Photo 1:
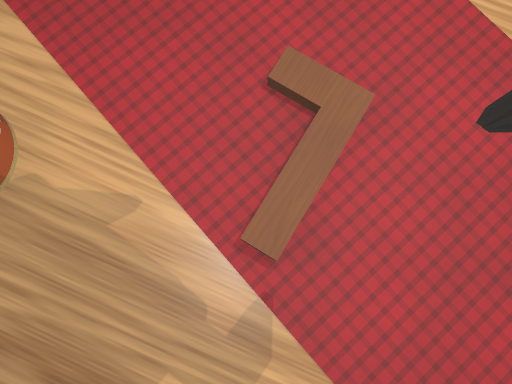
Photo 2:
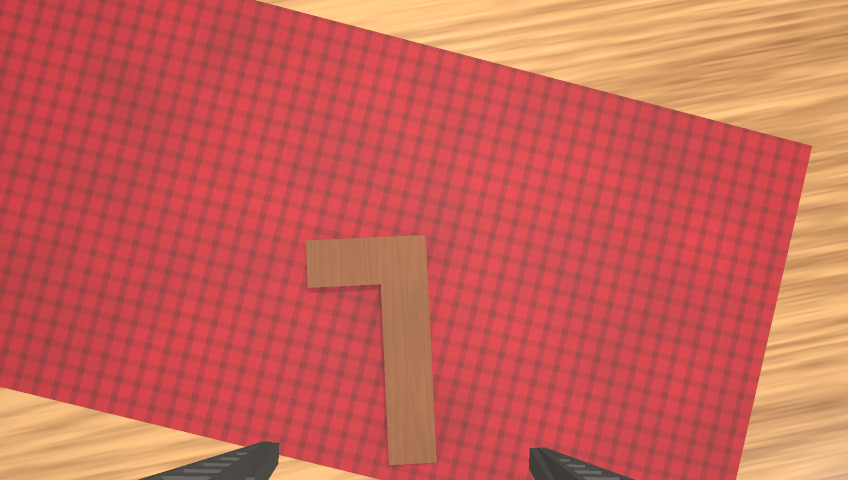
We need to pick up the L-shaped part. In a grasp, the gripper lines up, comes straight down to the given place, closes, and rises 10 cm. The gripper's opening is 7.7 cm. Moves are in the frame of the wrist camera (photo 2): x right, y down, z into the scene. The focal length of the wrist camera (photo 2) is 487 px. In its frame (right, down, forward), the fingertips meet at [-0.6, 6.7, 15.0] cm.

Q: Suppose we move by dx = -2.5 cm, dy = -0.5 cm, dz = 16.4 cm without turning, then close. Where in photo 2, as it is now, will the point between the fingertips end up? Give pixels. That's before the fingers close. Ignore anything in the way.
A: [375, 335]

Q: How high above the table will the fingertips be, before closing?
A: 0.6 cm

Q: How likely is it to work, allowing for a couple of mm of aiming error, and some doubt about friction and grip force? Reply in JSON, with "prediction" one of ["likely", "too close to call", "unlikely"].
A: {"prediction": "likely"}
